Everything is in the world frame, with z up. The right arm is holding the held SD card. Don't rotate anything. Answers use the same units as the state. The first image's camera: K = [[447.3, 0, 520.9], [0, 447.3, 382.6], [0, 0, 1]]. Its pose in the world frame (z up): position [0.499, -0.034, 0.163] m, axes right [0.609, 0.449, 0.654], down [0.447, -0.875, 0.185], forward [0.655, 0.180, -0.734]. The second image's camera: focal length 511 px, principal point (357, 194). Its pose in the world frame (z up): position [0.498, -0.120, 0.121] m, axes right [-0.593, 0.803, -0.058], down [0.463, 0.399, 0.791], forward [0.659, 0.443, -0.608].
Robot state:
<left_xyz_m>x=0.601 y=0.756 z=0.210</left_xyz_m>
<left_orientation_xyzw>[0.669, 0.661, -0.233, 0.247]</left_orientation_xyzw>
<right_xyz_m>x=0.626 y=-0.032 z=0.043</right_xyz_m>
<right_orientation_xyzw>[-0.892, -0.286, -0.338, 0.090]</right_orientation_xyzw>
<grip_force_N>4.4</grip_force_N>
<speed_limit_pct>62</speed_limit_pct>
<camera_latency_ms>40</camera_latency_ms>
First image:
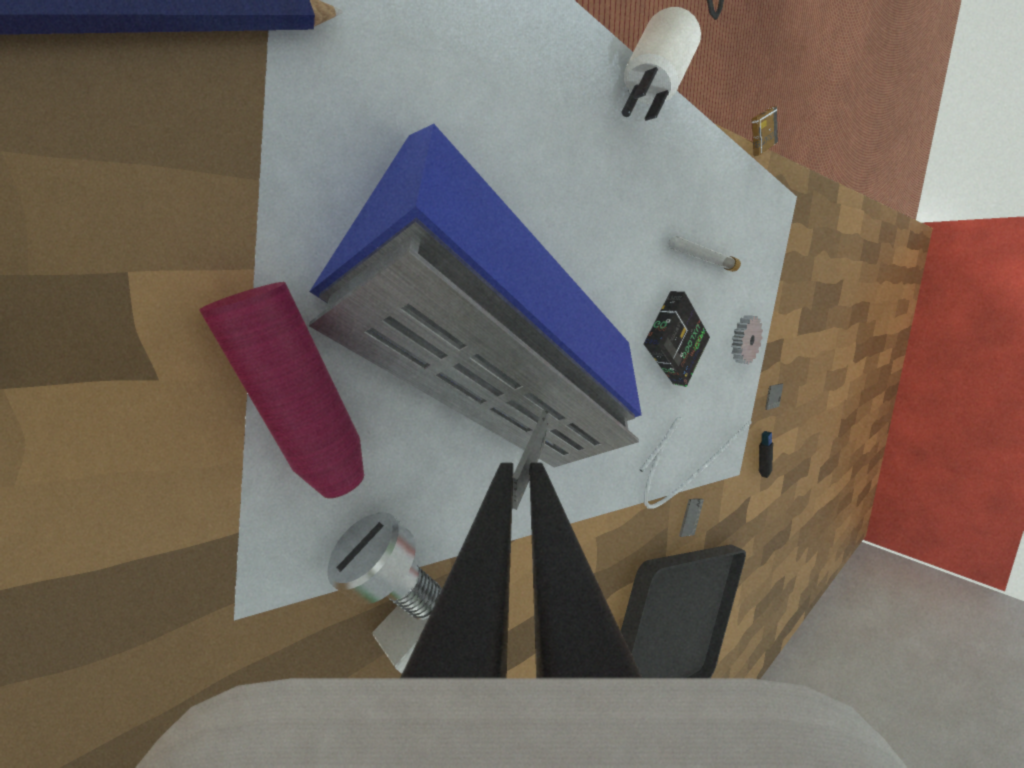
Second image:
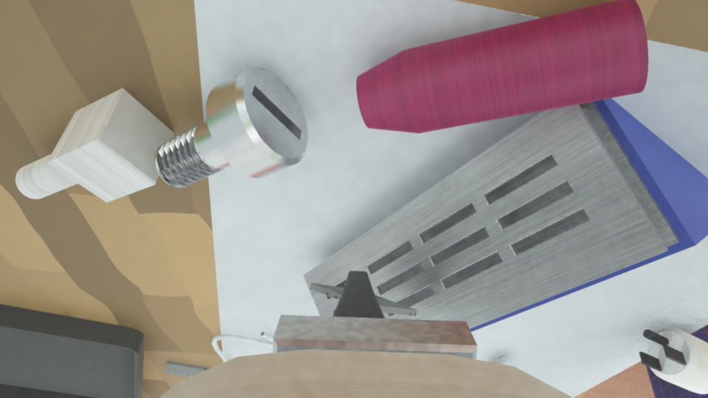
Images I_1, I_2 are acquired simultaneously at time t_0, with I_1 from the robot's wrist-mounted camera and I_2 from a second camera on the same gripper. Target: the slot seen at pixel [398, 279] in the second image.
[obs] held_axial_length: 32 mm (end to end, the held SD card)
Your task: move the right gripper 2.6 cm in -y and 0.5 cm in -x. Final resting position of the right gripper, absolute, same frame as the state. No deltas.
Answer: x=0.621 y=-0.058 z=0.043

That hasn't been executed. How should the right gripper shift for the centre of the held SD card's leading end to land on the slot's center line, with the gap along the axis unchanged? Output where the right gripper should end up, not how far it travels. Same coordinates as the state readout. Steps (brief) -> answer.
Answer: Now at x=0.626 y=-0.032 z=0.043
Move by x=-0.002 y=-0.004 z=-0.005
x: 0.626 - 0.002 = 0.624
y: -0.032 - 0.004 = -0.036
z: 0.043 - 0.005 = 0.038
Answer: x=0.624 y=-0.036 z=0.038
